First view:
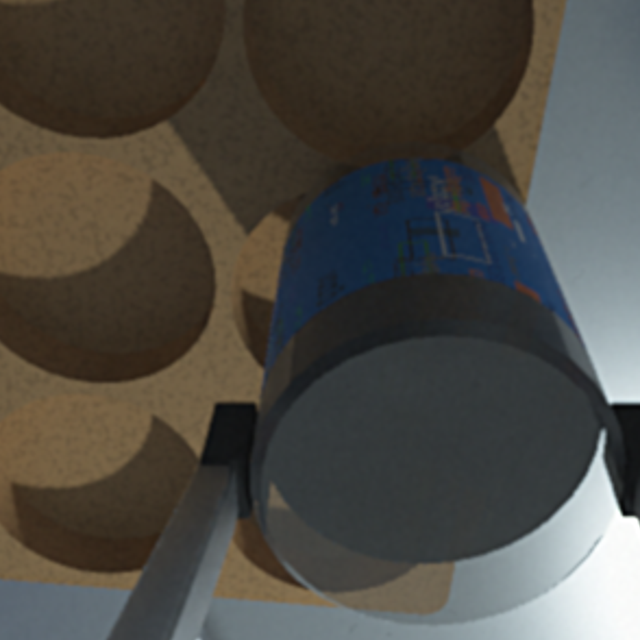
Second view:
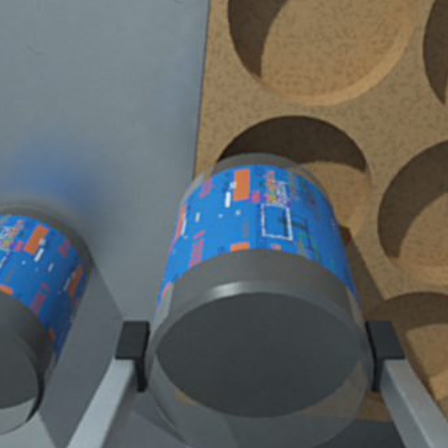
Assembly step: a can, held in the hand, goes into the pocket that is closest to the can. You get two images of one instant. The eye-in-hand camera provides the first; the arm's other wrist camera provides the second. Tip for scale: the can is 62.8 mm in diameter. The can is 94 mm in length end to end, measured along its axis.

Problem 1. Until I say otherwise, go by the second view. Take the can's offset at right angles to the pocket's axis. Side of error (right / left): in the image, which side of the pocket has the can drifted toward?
Left

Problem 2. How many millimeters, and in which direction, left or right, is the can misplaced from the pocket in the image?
15.0 mm, left

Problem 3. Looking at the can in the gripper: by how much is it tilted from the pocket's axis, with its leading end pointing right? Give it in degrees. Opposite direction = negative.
2

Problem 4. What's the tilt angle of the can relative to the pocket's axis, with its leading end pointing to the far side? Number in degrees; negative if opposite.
-2

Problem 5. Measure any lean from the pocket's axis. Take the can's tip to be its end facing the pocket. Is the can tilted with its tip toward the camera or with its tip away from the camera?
It's tilted 2° with its tip toward the camera.

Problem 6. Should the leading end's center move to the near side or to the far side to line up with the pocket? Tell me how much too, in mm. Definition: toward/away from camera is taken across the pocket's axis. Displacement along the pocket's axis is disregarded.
near side, 9.5 mm

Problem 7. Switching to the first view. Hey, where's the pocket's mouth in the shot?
(357, 302)

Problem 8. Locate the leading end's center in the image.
(410, 262)

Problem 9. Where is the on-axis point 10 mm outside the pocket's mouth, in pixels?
(356, 321)

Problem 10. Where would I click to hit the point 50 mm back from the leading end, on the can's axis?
(422, 362)

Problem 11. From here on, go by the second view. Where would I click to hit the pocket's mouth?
(289, 197)

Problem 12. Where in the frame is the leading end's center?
(255, 226)

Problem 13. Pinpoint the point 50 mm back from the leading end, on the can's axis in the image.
(256, 294)

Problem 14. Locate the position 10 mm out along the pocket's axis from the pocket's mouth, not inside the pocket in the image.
(291, 207)

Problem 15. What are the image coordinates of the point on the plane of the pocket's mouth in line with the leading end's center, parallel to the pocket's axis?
(255, 224)

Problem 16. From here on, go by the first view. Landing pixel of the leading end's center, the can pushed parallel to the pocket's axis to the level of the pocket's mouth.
(409, 260)

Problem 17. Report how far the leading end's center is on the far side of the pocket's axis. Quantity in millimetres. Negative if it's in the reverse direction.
-12.1

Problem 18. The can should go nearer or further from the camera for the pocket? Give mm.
Further, 12.1 mm.
